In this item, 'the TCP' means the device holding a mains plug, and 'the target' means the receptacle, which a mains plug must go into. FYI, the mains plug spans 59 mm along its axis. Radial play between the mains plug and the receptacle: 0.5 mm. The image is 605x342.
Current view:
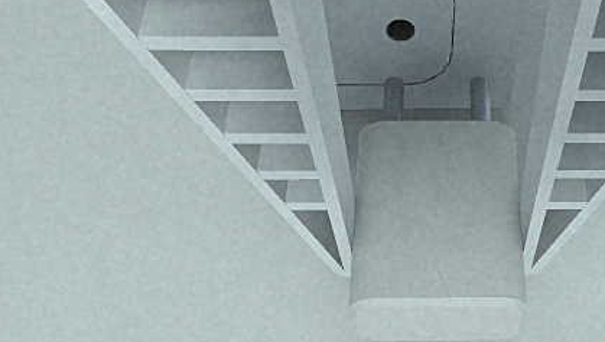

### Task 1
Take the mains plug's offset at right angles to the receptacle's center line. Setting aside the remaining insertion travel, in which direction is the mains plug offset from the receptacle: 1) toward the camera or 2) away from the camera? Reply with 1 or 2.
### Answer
2
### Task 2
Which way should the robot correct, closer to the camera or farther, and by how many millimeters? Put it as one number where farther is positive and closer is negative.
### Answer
-13.2 mm
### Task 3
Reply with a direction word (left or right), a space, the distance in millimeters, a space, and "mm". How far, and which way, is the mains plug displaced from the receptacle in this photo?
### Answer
right 17.3 mm
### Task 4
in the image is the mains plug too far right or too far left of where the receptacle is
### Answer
too far right
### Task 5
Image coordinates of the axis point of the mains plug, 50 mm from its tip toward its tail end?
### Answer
x=438, y=282
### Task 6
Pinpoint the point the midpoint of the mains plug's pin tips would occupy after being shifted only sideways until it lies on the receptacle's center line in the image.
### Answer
x=354, y=38
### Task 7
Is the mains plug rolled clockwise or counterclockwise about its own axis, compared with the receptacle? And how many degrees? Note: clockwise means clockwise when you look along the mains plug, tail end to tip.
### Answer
counterclockwise, 2°
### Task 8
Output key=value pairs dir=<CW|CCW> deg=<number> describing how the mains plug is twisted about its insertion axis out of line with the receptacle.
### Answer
dir=CCW deg=2
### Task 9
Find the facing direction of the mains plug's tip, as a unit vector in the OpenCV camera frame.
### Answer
[-0.02, -0.86, 0.51]
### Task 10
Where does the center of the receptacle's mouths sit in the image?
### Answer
x=354, y=30
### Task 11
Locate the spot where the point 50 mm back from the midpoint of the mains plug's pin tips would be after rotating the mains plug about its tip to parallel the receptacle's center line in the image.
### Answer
x=450, y=278
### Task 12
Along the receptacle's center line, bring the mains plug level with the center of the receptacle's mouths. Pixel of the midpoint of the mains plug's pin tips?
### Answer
x=436, y=74
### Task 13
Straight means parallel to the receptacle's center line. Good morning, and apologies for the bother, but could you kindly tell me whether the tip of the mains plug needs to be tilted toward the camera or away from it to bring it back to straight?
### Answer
Away
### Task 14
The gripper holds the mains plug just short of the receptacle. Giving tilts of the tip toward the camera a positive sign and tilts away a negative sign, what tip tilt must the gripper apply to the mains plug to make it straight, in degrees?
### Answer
-2°
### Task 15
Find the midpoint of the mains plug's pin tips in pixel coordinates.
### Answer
x=437, y=81
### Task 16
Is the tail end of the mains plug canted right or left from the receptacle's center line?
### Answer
left
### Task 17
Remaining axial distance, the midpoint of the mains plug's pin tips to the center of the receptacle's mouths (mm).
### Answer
2.2 mm
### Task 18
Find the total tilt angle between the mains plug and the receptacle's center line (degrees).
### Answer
3°
